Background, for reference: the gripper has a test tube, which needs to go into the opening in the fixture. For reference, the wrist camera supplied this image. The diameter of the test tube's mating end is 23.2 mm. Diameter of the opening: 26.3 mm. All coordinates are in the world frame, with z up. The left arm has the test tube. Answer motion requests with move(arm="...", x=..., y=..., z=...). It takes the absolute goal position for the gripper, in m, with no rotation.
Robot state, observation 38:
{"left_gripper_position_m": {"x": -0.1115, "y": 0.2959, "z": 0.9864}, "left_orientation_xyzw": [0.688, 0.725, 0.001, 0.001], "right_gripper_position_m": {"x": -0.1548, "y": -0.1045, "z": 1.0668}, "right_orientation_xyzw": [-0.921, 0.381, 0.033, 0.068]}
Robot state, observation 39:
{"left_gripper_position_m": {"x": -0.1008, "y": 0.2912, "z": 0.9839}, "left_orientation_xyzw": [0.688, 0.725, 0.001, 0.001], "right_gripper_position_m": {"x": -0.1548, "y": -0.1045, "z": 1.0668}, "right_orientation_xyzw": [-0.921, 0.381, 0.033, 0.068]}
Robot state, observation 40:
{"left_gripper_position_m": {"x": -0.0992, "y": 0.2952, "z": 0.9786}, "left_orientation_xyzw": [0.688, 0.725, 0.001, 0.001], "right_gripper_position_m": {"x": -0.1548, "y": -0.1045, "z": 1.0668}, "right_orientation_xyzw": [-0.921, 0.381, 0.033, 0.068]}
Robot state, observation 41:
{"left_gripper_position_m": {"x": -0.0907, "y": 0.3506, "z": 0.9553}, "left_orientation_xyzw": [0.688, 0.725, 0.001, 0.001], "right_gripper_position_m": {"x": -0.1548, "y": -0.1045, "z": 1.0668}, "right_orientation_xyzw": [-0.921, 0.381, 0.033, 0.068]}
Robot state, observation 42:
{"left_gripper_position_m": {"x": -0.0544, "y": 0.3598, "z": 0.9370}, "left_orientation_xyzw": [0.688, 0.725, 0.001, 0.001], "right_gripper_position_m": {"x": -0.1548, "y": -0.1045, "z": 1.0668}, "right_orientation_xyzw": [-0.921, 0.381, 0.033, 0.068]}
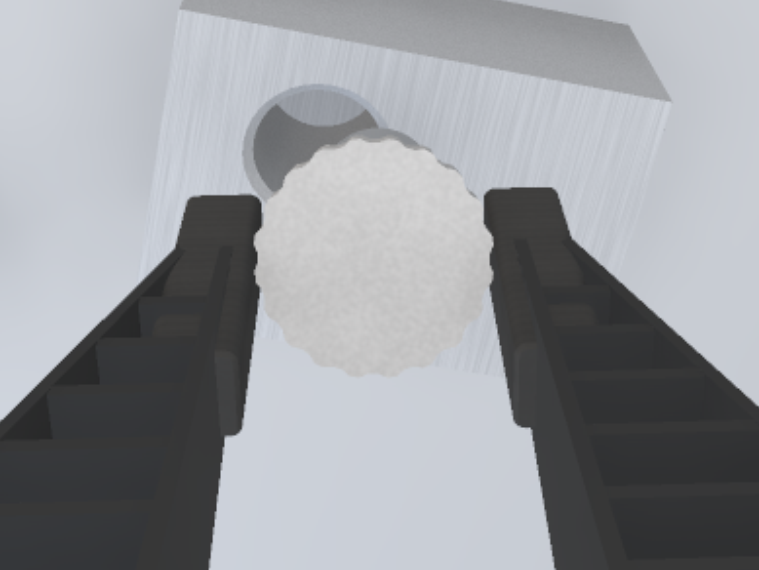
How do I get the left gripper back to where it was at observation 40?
move(arm="left", x=-0.0992, y=0.2952, z=0.9786)
